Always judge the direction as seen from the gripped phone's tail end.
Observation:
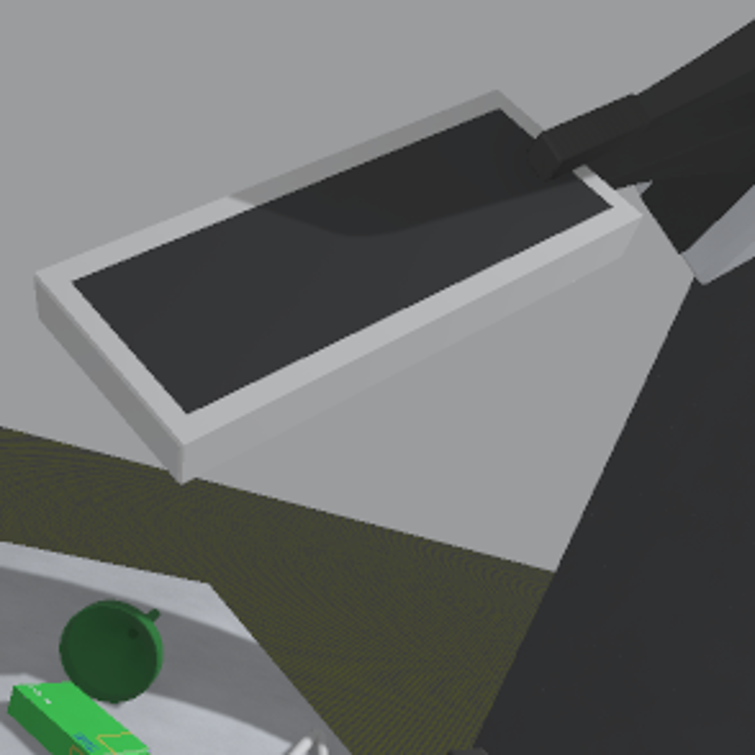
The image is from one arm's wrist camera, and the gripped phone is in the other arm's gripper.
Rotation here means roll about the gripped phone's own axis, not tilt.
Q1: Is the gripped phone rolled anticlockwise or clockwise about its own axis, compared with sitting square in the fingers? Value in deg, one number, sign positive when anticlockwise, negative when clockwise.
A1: -15
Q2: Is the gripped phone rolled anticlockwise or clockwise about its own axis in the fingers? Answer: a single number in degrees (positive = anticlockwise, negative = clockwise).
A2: -15
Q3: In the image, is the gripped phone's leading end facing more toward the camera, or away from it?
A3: toward
